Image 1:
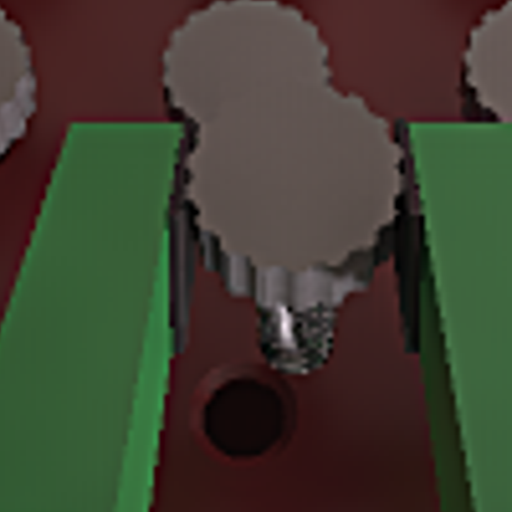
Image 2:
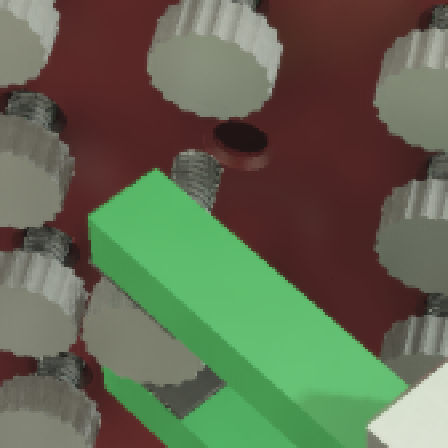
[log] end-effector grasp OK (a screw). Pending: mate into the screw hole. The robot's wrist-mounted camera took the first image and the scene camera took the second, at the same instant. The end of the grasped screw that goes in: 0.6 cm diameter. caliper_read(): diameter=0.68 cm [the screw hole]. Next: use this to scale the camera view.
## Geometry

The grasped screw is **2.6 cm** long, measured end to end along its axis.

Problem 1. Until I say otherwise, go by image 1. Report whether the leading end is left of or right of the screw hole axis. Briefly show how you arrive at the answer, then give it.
Leading end at [296, 340], screw hole at [243, 413]
Gap along the axis ≈ 7.3 mm
Pushed straight in, it lands at [296, 376]
Its miss has a component of 54.3 px right
Scale that way ≈ 12.24 px/mm
Offset = 54.3 / 12.24 = 4.4 mm
=> Right

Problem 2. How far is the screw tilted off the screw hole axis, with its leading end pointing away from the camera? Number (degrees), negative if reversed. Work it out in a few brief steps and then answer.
If it were straight, the screw would be seen about 23° from end-on
It's seen about 24° from end-on
Its rear end leans 24 - 23 = 1° farther from the camera, so its leading end points closer to the camera
=> -1

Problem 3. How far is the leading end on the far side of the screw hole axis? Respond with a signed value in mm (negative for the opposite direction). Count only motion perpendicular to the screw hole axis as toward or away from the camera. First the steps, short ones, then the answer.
Image 1: leading end at [296, 340], screw hole at [243, 413]
Image 2: leading end at [198, 165], screw hole at [238, 145]
Let g be the gap along the axis, d the offset away from image 1's camera, and s the offset to the right in image 1
s ≈ 4.4 mm
In image 1 it looks 5.1 mm out along the axis: 0.35 g + 0.93 d - 0.04 s = 5.1
In image 2 it looks 3.5 mm out along the axis: 0.78 g + 0.15 d - 0.6 s = 3.5
Solving: g = 7.3 mm, d = 2.9 mm
=> 2.9

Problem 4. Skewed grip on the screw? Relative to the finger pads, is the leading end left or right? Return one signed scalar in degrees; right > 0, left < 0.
0
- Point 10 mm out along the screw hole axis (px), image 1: [239, 364]
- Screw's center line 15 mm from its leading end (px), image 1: [295, 252]
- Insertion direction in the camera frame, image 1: [0.00, 0.61, 0.79]
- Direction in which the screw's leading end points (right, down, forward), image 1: [0.01, 0.62, 0.78]
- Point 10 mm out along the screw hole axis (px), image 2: [220, 210]
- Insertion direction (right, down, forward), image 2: [0.21, -0.66, 0.72]
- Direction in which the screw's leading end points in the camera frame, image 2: [0.23, -0.67, 0.71]
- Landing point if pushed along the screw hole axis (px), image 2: [212, 118]
